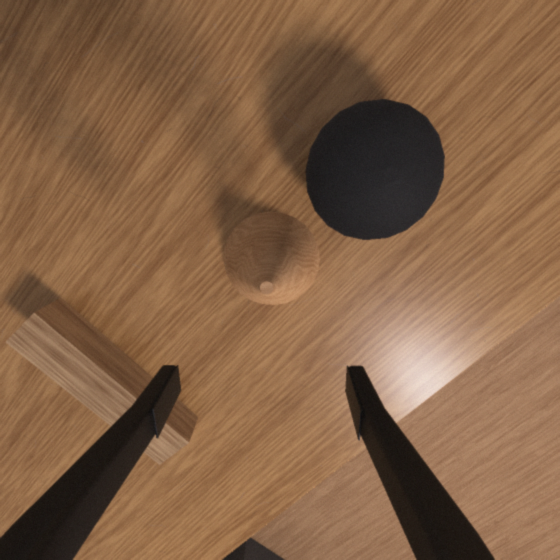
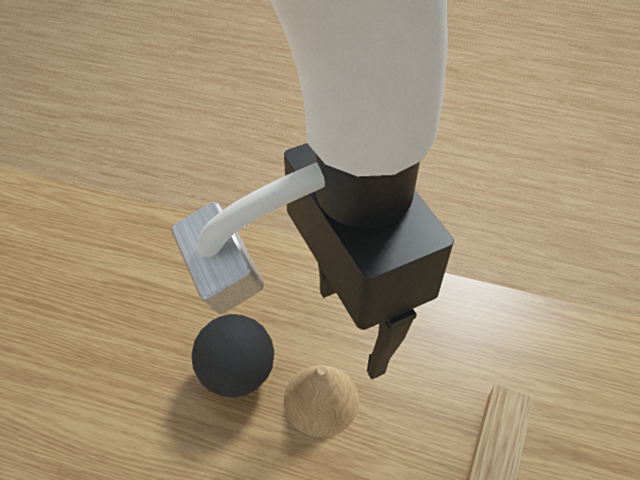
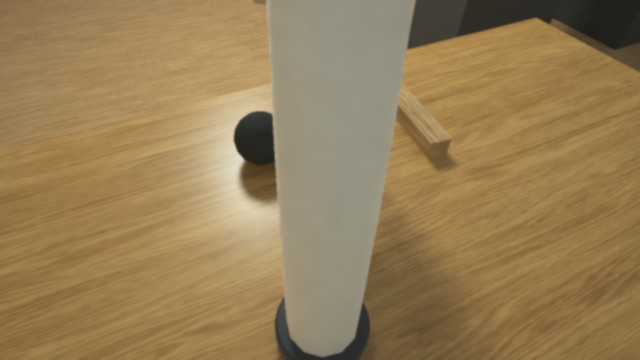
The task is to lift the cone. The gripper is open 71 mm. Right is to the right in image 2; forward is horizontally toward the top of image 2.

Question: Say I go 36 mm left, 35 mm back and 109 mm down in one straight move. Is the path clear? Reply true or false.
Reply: false
